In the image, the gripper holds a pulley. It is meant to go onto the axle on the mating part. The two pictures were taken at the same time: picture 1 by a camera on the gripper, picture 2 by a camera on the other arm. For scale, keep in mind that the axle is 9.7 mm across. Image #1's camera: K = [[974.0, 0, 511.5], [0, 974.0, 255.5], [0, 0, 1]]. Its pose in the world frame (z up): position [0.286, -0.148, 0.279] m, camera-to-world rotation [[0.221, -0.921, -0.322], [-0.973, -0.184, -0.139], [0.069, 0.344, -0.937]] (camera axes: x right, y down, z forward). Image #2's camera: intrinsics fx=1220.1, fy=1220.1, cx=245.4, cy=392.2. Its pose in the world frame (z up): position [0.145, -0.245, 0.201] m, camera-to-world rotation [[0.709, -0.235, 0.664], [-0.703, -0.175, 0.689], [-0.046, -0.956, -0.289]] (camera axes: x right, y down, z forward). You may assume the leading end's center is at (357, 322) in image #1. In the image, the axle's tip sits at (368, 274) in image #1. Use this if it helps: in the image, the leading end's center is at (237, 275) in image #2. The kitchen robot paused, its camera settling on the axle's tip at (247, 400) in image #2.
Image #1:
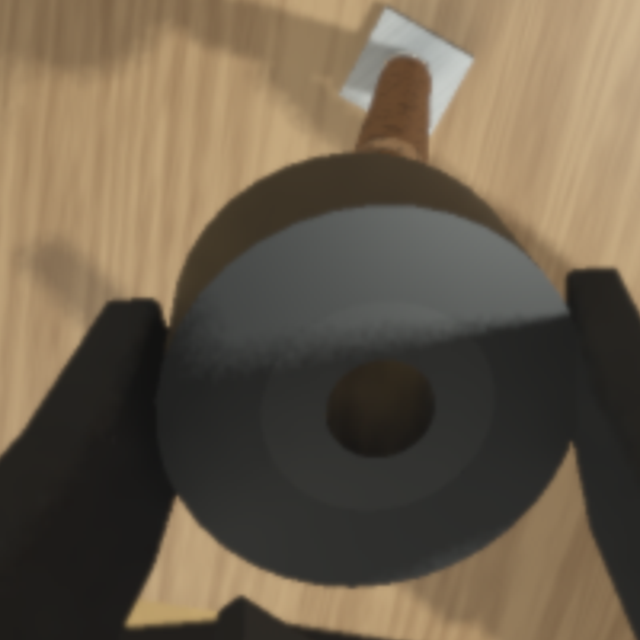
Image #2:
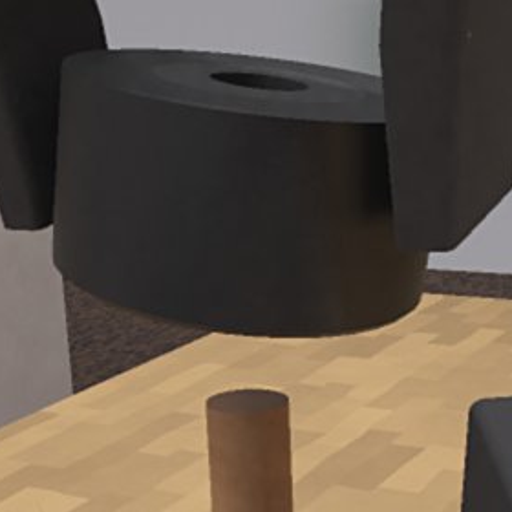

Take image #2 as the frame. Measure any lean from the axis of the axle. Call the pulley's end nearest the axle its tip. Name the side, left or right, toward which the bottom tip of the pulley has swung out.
left
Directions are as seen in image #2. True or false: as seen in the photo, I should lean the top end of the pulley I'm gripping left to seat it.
True
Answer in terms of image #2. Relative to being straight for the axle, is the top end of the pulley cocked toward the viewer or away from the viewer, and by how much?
Toward the viewer, 6°
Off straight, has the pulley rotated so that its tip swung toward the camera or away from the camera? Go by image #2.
Away from the camera
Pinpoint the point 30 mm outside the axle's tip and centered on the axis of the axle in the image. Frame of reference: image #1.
(348, 380)
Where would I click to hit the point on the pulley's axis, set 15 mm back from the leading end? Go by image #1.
(373, 380)
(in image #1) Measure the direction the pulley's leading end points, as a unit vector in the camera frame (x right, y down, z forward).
[-0.25, -0.33, 0.91]
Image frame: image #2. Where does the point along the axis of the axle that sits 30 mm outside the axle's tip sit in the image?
(234, 136)
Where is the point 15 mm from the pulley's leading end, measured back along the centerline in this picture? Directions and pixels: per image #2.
(252, 142)
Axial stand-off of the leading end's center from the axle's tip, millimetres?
14.8 mm
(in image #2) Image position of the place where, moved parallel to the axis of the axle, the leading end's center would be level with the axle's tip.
(243, 401)
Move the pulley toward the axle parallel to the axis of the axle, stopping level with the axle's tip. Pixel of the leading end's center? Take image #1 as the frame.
(366, 276)
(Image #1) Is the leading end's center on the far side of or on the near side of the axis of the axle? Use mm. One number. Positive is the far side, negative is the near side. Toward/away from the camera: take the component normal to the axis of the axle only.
0.4
